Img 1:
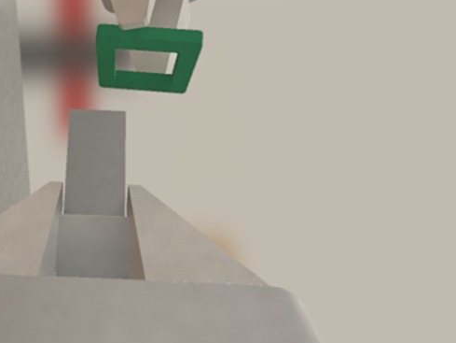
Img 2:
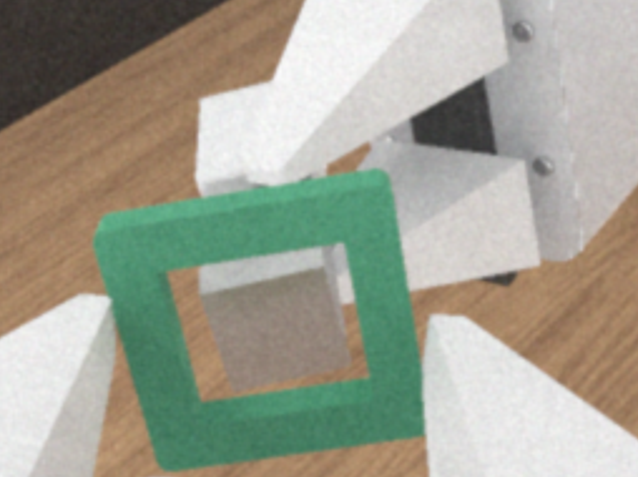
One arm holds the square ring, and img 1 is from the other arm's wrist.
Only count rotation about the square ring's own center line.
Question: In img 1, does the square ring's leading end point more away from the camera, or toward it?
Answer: Toward
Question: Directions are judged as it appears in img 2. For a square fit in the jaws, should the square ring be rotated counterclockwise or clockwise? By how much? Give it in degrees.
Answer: Clockwise, 14°
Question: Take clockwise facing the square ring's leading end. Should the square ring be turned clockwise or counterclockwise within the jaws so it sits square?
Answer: Counterclockwise
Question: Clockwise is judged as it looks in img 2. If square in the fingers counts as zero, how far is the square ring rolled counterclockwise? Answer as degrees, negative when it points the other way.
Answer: 14
